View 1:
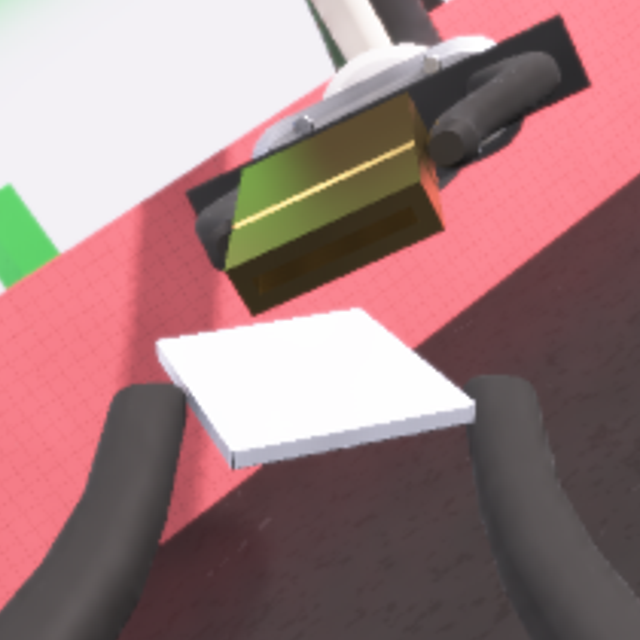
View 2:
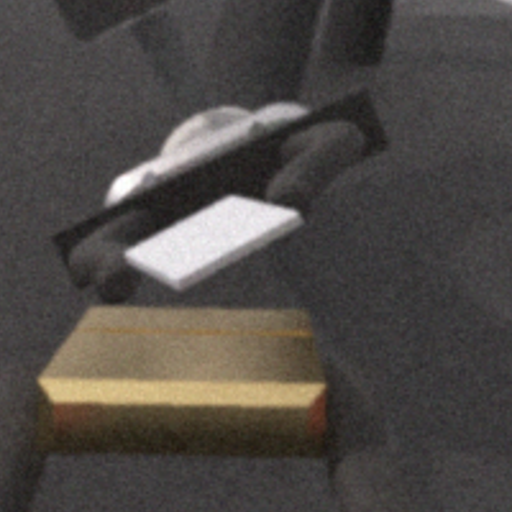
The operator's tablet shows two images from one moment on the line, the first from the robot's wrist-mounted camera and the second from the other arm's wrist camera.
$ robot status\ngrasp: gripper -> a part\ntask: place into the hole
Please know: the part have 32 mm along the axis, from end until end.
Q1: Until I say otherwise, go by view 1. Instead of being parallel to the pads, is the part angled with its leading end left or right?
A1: Left

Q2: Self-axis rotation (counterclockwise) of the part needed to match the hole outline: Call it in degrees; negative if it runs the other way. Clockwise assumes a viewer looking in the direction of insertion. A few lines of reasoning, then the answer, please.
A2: Across its leading end, its midline runs from (156, 349) to (359, 316)
Matched to the hole, that would run from (171, 390) to (347, 275)
So it's rolled about 26° clockwise
Final answer: 26

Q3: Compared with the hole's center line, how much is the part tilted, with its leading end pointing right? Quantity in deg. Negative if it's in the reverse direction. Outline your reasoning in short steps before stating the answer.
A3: Leading end at (260, 332)
30 mm back along its center line: (350, 428)
If it were straight, that would be at (243, 484)
The difference has a component of 103.4 px right
At about 10.67 px/mm, that's 103.4 / 10.67 = 9.7 mm
Its back end leans asin(9.7 / 30) = 19° that way, so its leading end points left
Final answer: -19

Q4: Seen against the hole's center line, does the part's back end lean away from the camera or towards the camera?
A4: Towards

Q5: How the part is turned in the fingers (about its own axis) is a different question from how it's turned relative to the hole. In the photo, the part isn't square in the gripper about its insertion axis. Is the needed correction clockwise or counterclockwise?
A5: Clockwise

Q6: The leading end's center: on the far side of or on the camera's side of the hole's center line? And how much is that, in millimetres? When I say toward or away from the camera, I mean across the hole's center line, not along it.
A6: 3.7 mm to the camera's side

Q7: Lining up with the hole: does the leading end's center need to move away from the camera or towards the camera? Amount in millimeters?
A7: 3.7 mm away
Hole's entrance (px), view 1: (334, 250)
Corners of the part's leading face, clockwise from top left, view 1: (155, 340), (358, 308), (359, 324), (157, 358)
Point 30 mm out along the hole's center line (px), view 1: (333, 358)
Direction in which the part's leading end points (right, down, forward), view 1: [-0.38, -0.28, 0.88]
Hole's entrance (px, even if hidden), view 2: (198, 337)
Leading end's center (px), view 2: (240, 251)
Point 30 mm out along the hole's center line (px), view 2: (207, 297)
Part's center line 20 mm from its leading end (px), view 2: (200, 236)
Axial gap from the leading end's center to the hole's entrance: 31.6 mm
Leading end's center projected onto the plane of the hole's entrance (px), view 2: (238, 284)
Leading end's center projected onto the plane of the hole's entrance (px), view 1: (273, 222)

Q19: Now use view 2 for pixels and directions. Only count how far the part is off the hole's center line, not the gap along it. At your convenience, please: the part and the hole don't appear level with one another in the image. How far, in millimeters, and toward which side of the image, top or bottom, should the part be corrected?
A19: Toward the bottom, 7.5 mm

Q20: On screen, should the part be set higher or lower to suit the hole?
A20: lower
